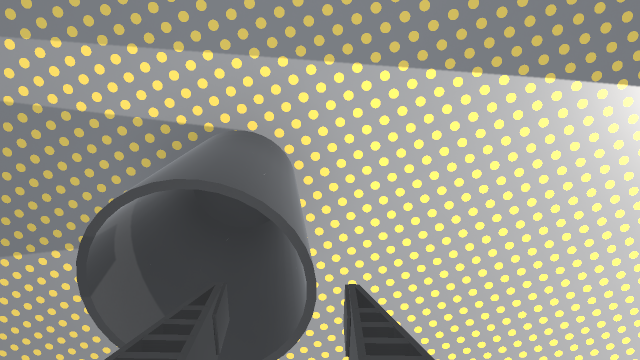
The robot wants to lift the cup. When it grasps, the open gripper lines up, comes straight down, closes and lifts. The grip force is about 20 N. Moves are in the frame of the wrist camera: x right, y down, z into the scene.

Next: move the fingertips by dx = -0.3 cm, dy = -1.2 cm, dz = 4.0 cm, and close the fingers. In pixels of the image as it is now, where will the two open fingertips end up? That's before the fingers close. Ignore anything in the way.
(239, 243) and (330, 245)

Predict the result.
It's held firmly, and lifts cleanly.

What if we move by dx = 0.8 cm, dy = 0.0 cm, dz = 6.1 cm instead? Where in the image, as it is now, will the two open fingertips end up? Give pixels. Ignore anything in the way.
(274, 265) and (355, 266)

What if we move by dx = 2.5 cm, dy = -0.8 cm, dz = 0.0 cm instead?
(307, 276) and (423, 277)
